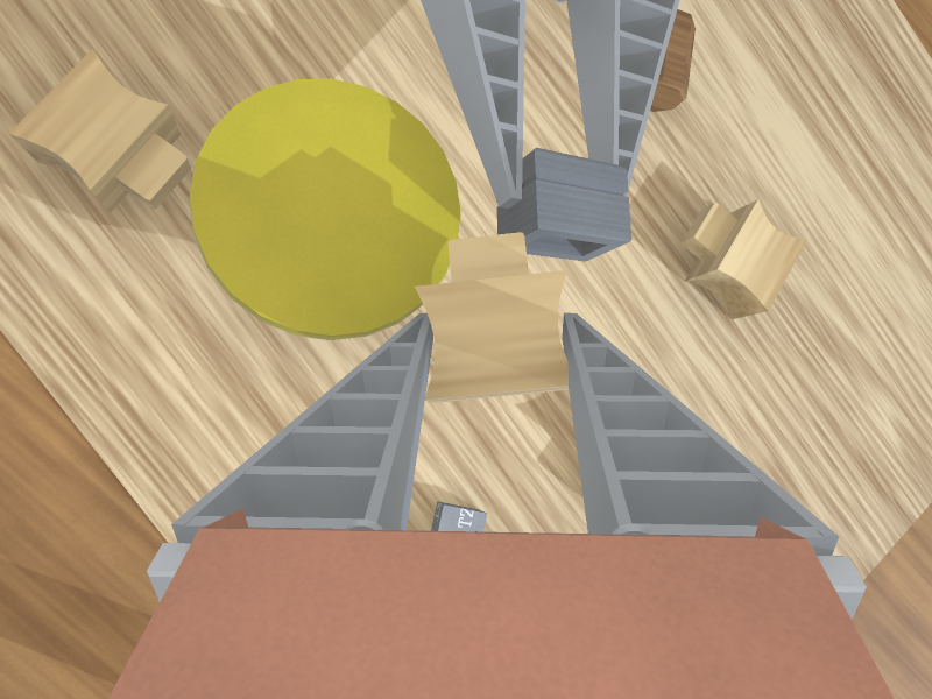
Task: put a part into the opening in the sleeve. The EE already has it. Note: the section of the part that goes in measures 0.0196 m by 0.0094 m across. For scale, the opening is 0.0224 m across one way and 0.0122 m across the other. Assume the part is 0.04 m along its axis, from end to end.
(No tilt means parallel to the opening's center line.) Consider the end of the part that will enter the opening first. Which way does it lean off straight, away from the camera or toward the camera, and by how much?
Toward the camera, 2°
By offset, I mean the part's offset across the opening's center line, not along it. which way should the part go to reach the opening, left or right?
right
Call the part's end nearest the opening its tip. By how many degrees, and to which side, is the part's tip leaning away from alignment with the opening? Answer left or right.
4 degrees, left
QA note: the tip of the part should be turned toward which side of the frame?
Right
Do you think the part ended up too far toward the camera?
Yes
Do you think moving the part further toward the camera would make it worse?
Yes
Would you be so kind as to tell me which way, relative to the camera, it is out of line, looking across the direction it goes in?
Toward the camera
